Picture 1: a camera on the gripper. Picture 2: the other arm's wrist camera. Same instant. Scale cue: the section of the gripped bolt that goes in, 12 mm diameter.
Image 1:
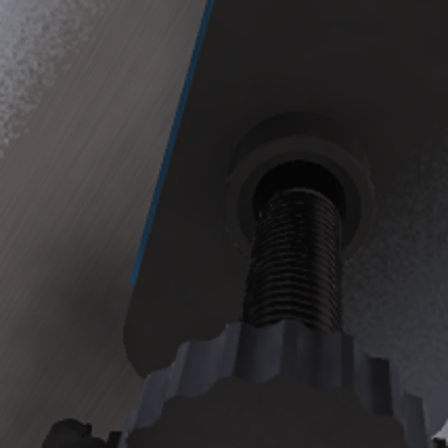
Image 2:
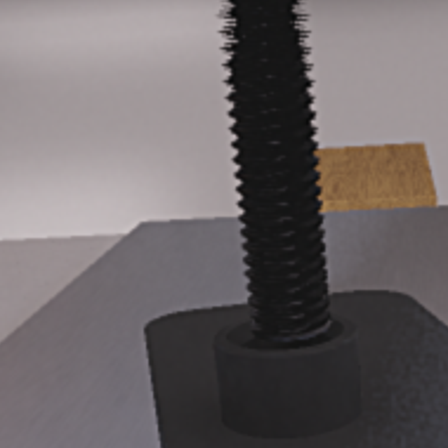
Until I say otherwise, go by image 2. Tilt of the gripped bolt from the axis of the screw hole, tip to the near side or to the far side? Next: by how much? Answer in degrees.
3° to the far side
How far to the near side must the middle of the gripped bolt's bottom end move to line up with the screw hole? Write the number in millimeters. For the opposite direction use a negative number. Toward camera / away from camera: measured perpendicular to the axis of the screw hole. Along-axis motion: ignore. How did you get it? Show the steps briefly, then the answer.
Image 2: tip at (291, 328), screw hole at (285, 331)
Image 1: tip at (299, 224), screw hole at (299, 210)
Let g be the gap along the axis, d the offset away from image 2's camera, and s the offset to the right in image 2
s ≈ 0.9 mm
In image 2 it looks 0.3 mm out along the axis: 0.96 g + 0.29 d = 0.3
In image 1 it looks 2.0 mm out along the axis: 0.36 g - 0.84 d + 0.41 s = 2.0
Solving: g = 0.8 mm, d = -1.6 mm
Answer: -1.6
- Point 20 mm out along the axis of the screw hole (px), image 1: (298, 270)
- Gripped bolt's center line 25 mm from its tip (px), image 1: (291, 312)
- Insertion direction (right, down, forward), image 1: [0.03, -0.35, 0.93]
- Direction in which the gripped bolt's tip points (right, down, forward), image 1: [0.07, -0.38, 0.92]
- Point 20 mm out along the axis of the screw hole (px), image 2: (274, 190)
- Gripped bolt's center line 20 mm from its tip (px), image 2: (278, 186)
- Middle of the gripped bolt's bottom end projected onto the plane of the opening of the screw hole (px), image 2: (291, 334)
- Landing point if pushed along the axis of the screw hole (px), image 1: (299, 222)
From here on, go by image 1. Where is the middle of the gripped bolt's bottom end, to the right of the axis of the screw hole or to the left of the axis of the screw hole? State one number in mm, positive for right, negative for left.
0.1
